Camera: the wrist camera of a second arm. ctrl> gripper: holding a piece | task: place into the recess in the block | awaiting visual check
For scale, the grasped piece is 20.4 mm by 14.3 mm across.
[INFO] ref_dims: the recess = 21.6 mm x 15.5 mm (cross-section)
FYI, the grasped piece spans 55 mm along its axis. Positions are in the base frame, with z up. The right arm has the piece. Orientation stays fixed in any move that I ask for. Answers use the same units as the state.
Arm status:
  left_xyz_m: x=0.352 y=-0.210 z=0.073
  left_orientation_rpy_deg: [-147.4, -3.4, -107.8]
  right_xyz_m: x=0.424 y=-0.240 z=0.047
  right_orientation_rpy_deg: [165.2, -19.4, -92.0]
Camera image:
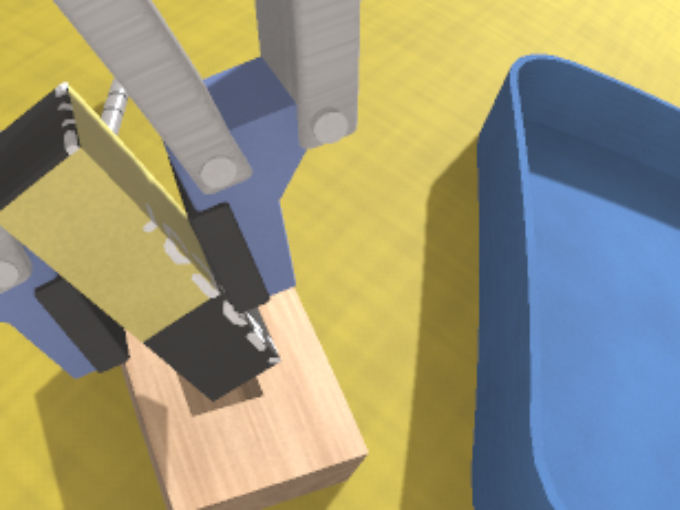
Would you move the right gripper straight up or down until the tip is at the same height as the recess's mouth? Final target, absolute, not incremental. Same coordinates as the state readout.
x=0.424 y=-0.240 z=0.031
